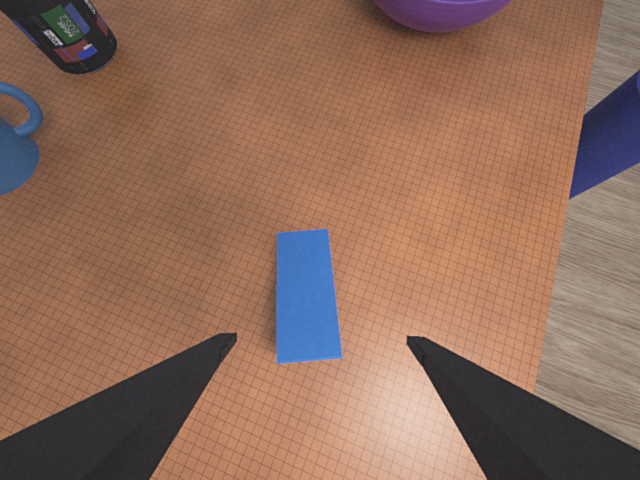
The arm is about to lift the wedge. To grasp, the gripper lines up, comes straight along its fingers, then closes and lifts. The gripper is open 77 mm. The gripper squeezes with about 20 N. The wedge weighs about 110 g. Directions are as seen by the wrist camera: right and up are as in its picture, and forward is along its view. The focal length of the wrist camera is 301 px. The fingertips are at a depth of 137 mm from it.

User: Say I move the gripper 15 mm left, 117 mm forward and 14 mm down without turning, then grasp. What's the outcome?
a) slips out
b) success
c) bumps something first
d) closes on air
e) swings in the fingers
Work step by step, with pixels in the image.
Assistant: Open fingertips: (257, 308) and (348, 309)
Their height above the table: 19 mm
Way in: clear.
The fingers overlap it by 12 mm from their tips.
Width at the pads: 49 mm
Once gripped, the pads press on it about 5° from head-on.
Weight: about 110 g
Center of mass: (307, 307)
The pads can hold that.
Answer: b

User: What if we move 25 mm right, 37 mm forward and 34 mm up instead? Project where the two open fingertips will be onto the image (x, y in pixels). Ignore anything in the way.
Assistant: (297, 258) and (431, 259)

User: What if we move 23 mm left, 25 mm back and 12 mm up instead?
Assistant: (157, 325) and (362, 329)

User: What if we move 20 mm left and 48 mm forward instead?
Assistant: (227, 311) and (351, 313)

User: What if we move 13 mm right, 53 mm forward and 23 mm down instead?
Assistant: (281, 346) and (403, 348)

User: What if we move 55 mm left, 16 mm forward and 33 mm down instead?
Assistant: (139, 391) and (289, 394)

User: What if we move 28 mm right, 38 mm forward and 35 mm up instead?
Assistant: (303, 255) and (436, 257)

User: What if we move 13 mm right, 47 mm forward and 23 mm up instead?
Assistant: (279, 275) and (405, 277)
